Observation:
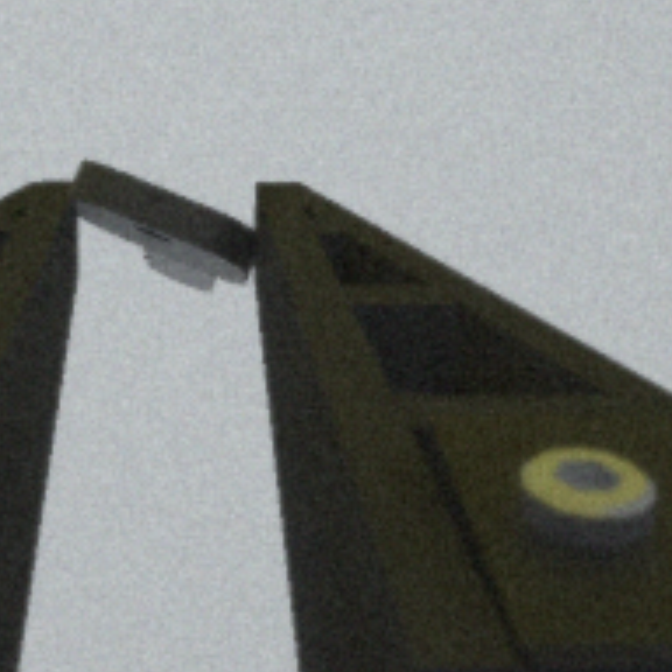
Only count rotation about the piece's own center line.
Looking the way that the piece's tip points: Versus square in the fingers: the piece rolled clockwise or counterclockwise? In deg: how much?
clockwise, 23 degrees
